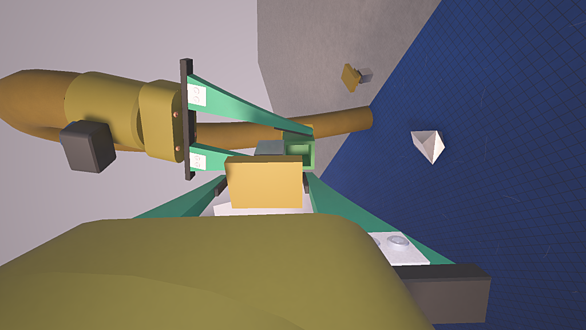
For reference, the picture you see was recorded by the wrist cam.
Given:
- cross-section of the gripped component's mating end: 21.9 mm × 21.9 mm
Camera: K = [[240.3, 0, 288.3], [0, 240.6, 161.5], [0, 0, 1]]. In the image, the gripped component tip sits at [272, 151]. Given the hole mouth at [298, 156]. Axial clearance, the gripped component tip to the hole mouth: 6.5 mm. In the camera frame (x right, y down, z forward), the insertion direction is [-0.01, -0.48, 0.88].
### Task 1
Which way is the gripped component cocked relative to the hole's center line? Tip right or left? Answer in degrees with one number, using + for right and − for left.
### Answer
2

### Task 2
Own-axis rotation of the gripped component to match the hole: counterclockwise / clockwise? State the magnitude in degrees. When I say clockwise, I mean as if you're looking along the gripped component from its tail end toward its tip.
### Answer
0°
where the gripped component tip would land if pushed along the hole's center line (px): [272, 147]

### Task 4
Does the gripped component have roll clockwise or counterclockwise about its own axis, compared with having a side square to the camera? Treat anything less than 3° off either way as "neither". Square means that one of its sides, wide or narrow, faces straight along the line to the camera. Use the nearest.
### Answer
counterclockwise
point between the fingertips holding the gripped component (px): [266, 176]
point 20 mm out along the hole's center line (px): [299, 166]
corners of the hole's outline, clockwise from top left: [286, 145], [311, 144], [310, 166], [287, 167]

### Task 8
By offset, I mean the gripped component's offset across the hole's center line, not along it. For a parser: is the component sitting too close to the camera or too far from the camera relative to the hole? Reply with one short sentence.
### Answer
It is too close to the camera.

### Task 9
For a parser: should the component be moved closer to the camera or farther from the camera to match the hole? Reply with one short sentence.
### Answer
It should be moved farther from the camera.
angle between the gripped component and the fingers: 18°

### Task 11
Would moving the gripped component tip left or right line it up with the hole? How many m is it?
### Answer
right, 0.0236 m
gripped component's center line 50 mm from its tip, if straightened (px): [269, 182]
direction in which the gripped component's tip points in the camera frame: [0.03, -0.48, 0.88]
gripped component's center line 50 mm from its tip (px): [265, 182]
